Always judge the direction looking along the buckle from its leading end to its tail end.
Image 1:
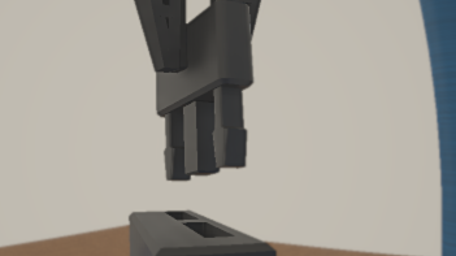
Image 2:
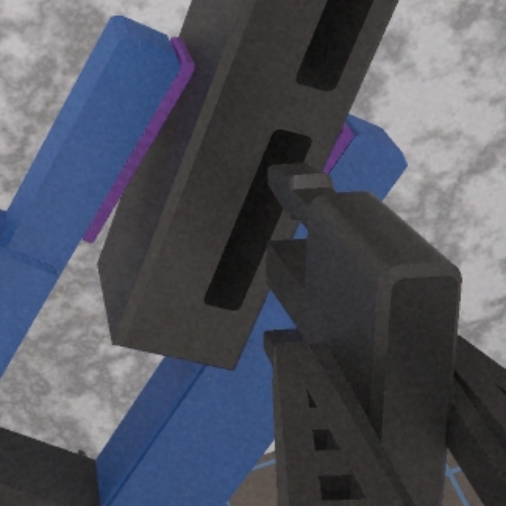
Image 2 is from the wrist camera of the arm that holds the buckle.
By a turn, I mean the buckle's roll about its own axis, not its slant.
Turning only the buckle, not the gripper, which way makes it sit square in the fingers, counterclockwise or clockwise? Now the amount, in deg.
0 deg
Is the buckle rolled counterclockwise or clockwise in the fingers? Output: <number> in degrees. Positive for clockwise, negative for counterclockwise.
0
